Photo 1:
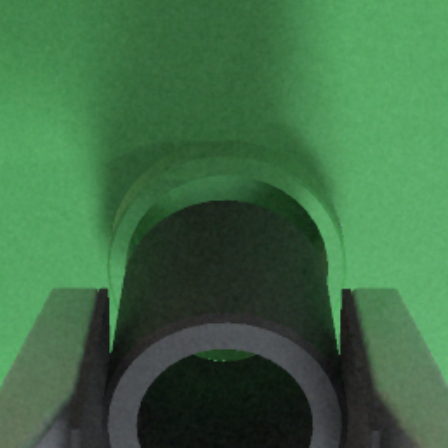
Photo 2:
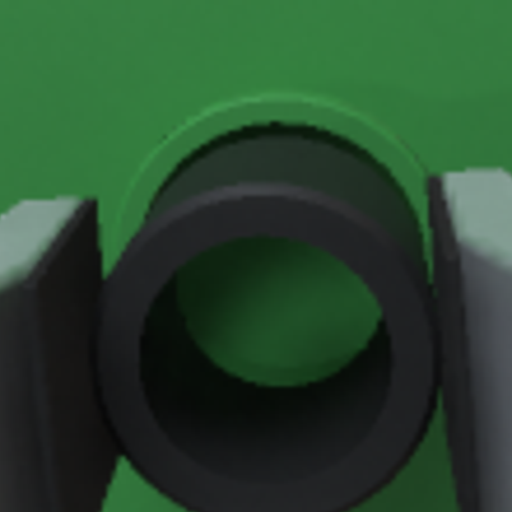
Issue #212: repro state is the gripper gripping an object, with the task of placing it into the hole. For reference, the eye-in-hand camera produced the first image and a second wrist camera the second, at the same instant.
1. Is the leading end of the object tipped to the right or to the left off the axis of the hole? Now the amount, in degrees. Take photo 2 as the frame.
0°

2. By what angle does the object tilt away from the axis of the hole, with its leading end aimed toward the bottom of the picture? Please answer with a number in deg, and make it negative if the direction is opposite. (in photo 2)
0
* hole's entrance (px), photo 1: (226, 270)
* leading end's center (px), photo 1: (225, 296)
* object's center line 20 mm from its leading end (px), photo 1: (224, 376)
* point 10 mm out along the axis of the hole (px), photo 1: (226, 305)
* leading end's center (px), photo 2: (280, 283)
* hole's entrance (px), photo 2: (281, 267)
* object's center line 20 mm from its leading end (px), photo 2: (271, 331)
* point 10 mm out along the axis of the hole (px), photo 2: (277, 287)
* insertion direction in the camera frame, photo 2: [-0.11, -0.02, 0.99]
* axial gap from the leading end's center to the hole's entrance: 8 mm
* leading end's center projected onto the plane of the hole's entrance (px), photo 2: (283, 268)
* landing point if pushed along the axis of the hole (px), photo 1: (225, 269)
